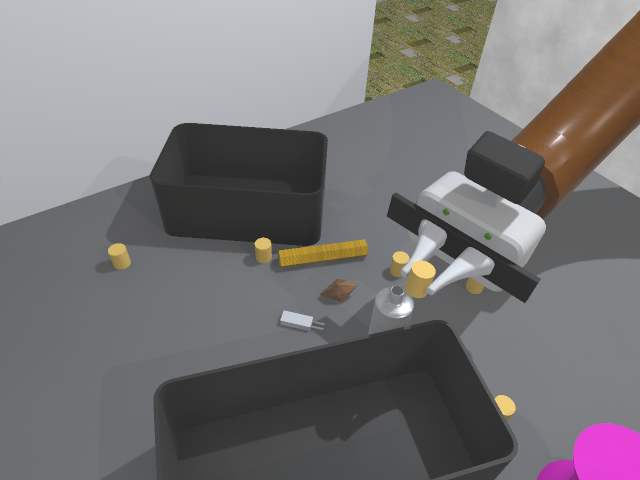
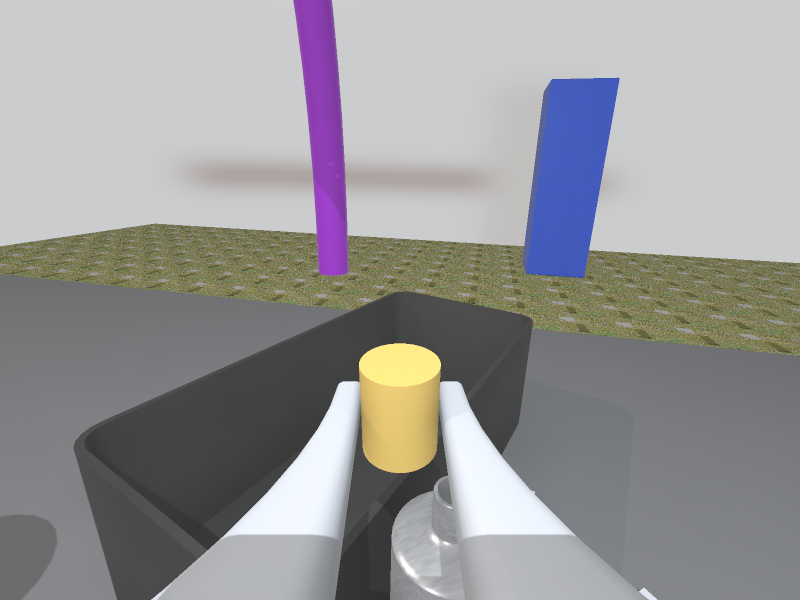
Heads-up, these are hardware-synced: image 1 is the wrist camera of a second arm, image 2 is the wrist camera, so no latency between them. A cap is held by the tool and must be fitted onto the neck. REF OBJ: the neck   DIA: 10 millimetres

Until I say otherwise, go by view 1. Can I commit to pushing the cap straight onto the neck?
Not yet. Tilt the cap's rear end 2.8° left and 2.8° to the near side, pivoting on its lower end. Shift the cap 12.0 mm left and 4.8 mm to the far side. Then slide it straight on.
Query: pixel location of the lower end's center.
(416, 289)
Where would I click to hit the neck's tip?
(397, 290)
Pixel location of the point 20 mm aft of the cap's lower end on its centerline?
(423, 269)
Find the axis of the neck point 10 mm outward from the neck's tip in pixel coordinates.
(399, 281)
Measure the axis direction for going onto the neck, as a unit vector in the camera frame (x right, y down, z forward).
[-0.04, 0.70, 0.72]
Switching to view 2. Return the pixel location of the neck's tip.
(455, 490)
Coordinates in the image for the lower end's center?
(399, 444)
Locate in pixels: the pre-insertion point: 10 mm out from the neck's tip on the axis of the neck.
(459, 454)
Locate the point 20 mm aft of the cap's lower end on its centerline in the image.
(399, 364)
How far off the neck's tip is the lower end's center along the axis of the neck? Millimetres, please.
12.5 mm
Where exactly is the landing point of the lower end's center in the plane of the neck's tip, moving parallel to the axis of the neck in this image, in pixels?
(398, 491)
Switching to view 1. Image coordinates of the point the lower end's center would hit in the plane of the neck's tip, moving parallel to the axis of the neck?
(412, 300)
